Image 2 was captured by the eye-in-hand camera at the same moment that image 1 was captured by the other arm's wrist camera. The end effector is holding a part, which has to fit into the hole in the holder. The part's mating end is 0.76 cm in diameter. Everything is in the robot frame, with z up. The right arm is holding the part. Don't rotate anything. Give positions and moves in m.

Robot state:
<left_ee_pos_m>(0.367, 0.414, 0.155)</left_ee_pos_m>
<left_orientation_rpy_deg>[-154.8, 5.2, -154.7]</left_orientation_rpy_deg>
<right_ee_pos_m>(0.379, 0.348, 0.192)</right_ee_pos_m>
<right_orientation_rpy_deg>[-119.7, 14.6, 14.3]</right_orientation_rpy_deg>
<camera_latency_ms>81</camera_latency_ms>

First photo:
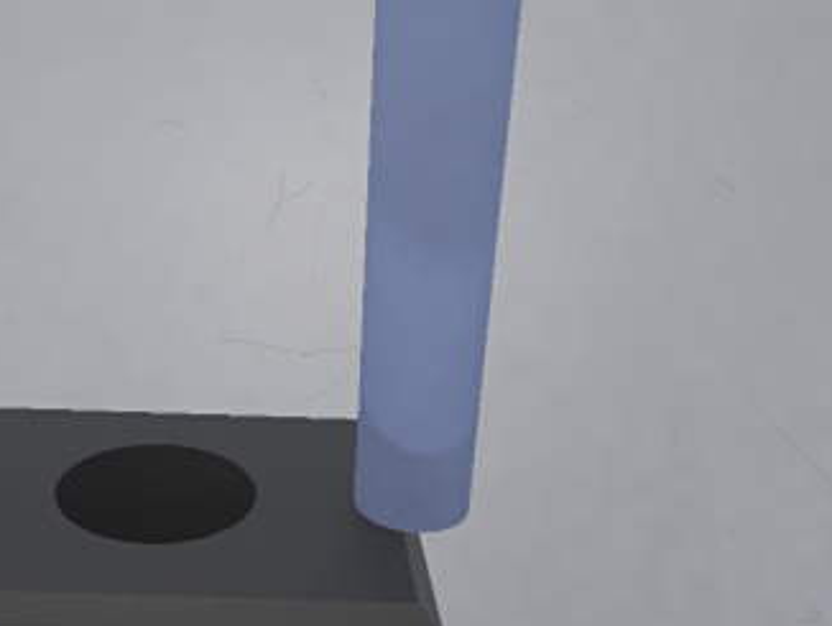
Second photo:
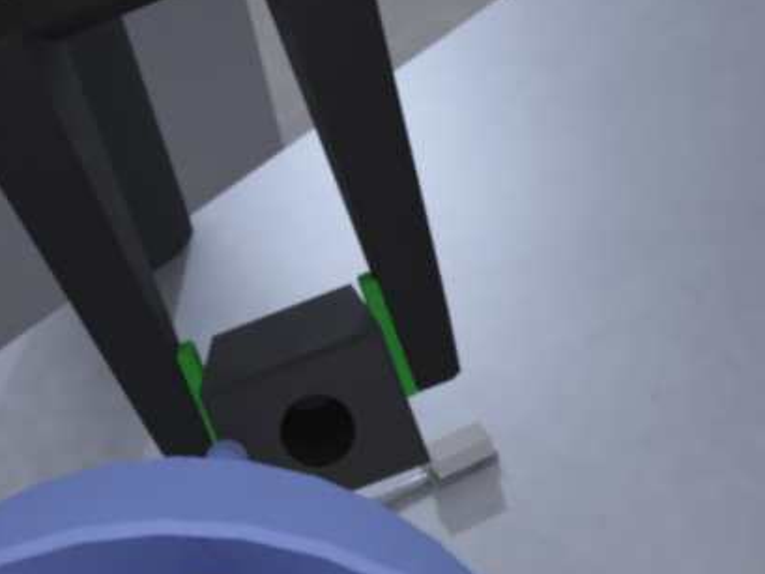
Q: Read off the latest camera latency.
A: 81 ms
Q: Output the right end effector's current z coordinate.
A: 0.192
